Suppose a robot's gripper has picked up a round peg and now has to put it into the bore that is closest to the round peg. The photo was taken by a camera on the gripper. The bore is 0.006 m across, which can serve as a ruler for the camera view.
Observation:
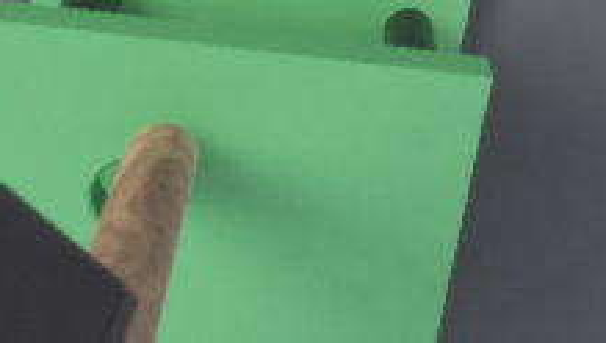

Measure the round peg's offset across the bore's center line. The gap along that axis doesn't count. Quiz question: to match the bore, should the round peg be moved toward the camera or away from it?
Away from it
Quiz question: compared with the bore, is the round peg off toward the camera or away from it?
Toward it
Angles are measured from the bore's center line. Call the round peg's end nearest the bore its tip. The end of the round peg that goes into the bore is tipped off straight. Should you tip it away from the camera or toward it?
toward
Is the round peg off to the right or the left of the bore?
It's off to the right.
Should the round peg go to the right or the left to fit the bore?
It should go to the left.
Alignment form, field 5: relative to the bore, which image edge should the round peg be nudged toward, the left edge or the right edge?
Left edge
